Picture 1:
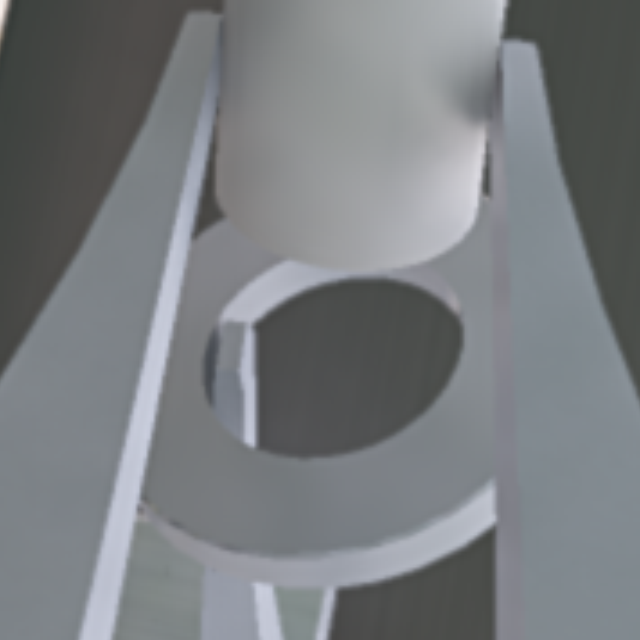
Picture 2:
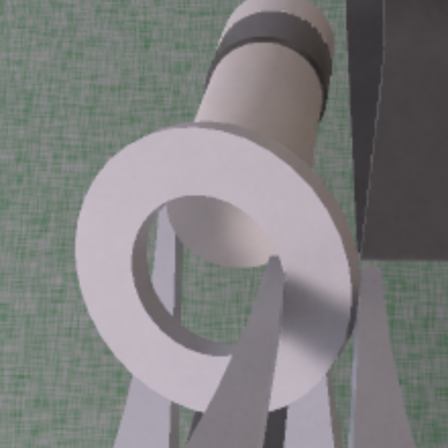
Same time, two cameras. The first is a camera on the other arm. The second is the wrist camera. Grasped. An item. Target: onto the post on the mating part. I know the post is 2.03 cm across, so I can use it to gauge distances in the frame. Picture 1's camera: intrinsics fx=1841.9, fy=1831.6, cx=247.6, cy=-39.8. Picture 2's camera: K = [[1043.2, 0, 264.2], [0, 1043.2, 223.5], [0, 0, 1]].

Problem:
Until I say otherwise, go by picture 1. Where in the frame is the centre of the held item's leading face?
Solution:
[331, 346]

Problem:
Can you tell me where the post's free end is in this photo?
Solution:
[346, 189]

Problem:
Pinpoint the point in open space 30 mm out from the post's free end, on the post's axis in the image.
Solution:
[319, 475]

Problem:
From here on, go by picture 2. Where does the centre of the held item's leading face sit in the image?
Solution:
[219, 267]

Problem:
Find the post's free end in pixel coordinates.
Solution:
[235, 209]

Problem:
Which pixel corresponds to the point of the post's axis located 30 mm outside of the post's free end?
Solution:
[202, 330]

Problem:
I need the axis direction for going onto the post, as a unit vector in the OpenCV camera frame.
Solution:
[0.11, -0.50, 0.86]

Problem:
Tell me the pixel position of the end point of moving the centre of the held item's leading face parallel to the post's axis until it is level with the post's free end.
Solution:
[235, 208]

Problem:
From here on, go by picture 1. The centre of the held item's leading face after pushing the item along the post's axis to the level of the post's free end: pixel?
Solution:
[346, 188]

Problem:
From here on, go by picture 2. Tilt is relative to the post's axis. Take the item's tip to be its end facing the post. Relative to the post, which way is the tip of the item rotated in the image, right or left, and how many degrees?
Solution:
Right, 19 degrees

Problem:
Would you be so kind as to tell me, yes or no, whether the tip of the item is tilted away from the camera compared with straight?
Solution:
Yes

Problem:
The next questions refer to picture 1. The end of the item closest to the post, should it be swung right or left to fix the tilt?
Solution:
It should be swung right.

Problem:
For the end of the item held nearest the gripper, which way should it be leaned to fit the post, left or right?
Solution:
left
